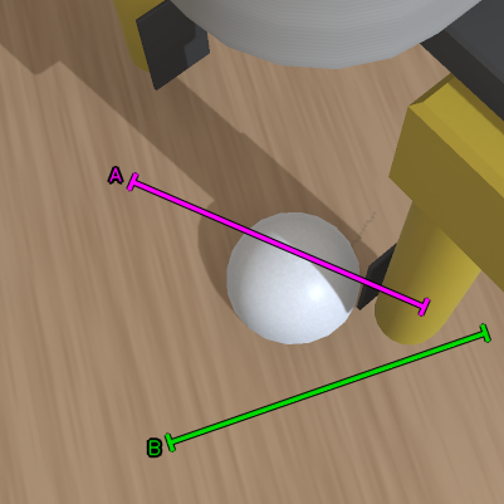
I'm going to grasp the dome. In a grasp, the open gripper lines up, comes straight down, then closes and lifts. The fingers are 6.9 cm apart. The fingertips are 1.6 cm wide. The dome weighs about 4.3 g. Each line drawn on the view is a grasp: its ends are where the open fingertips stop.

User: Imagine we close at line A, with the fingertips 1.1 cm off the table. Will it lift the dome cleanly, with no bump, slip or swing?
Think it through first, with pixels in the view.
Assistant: Open fingertips: [132, 181] and [424, 307]
Way in: clear.
The fingers overlap it by 0.4 cm from their tips.
They meet a corner or a slope.
That's too steep for friction to hold.
Answer: No.
